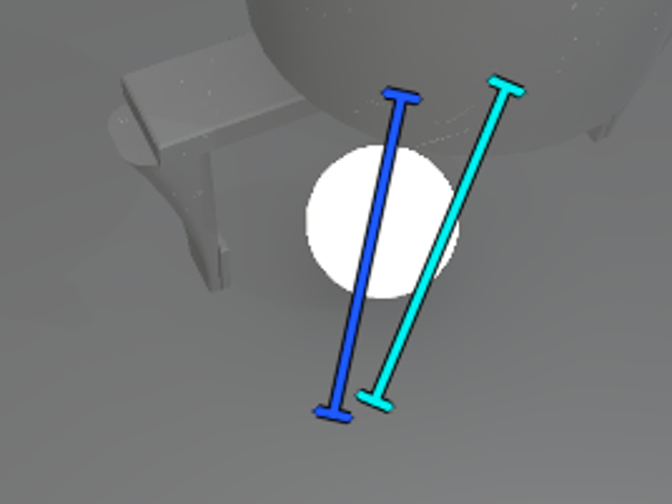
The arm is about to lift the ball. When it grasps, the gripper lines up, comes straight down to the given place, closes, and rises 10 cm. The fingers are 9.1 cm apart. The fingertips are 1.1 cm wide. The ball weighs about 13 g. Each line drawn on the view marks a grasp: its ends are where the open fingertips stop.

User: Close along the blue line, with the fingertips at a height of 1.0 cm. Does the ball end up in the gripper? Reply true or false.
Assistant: true
